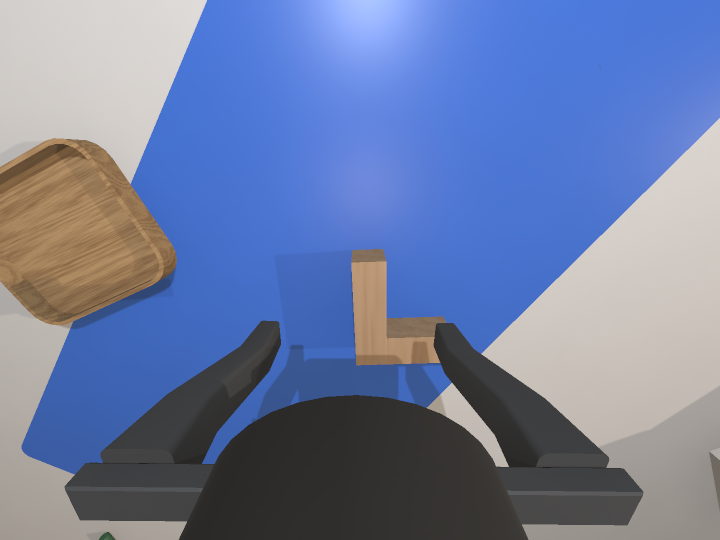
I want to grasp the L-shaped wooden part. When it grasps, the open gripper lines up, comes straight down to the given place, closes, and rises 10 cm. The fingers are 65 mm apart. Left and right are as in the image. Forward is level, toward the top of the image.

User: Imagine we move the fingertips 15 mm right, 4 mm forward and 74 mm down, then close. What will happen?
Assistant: It's held firmly, and lifts cleanly.

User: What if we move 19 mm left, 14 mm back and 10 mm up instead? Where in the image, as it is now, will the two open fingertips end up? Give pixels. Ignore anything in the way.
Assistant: (229, 377) and (389, 378)

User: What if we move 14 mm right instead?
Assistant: (313, 333) and (467, 335)

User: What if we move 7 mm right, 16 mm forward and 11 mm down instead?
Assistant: (298, 289) and (447, 291)

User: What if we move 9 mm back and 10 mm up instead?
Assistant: (275, 366) and (438, 367)
